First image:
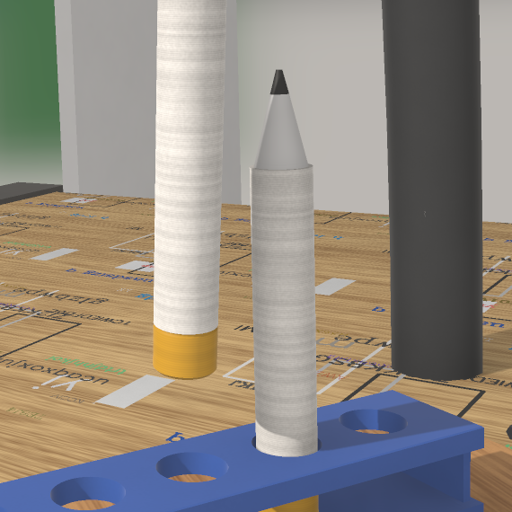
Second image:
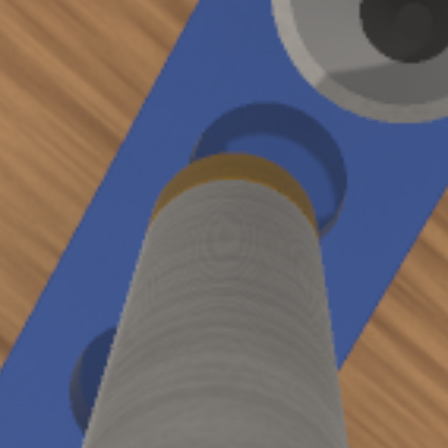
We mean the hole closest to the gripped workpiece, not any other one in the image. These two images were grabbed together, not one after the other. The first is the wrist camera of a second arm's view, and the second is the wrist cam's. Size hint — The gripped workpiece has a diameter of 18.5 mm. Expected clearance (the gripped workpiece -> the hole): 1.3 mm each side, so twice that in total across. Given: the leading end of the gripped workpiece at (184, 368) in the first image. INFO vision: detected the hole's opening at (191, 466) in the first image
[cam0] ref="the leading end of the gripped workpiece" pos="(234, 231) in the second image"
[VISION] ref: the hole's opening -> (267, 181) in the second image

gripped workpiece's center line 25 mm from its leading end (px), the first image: (186, 286)
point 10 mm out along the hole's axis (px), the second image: (260, 196)
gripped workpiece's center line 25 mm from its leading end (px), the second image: (229, 300)
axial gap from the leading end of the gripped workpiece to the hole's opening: 2.97 cm
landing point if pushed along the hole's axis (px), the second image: (257, 182)
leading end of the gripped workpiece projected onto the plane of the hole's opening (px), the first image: (187, 465)
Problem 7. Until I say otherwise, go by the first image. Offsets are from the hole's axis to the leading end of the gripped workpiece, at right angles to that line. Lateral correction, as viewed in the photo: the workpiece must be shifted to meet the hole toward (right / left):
Right
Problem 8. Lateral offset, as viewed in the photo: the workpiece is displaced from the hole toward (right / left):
Left
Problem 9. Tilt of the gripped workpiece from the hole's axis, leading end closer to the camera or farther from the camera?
farther
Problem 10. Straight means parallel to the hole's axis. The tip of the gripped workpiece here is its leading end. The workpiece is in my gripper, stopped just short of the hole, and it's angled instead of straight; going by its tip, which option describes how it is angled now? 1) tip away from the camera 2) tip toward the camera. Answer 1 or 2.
1
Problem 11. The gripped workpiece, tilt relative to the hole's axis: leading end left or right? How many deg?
3° left
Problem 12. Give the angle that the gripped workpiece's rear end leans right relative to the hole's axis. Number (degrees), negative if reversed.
3
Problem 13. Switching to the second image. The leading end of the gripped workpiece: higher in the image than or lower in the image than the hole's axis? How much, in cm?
0.00 cm
